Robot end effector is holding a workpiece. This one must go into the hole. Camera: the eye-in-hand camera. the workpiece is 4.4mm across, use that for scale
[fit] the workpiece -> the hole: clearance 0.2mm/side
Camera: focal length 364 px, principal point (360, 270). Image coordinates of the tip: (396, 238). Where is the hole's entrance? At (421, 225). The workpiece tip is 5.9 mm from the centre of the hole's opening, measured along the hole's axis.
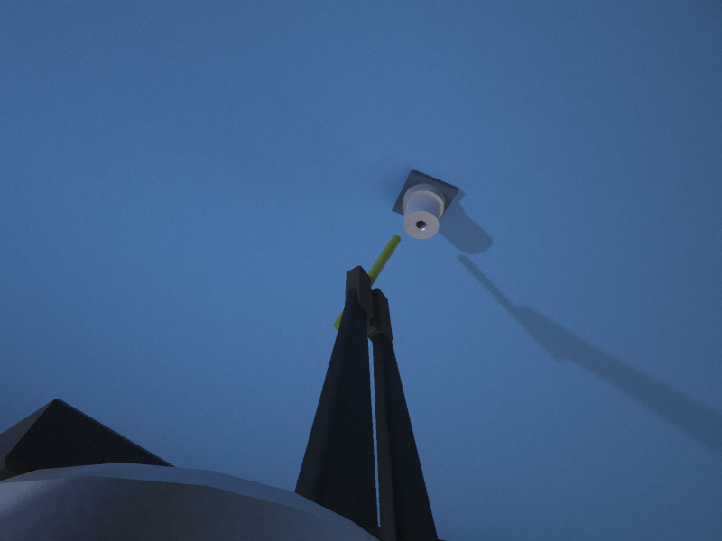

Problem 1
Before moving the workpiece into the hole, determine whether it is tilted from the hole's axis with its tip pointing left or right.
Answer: Right
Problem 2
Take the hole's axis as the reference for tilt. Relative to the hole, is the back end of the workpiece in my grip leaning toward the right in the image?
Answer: No
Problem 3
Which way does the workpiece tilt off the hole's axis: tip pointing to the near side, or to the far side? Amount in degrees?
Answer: Far side, 2°
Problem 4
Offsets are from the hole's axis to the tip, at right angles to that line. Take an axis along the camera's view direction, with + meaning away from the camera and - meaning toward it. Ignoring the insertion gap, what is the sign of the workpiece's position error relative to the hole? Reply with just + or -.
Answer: +
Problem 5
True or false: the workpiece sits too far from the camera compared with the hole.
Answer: True
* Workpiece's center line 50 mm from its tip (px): (348, 311)
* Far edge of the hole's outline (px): (420, 229)
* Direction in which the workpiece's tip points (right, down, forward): [0.43, -0.62, 0.66]
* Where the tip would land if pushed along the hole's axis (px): (397, 230)
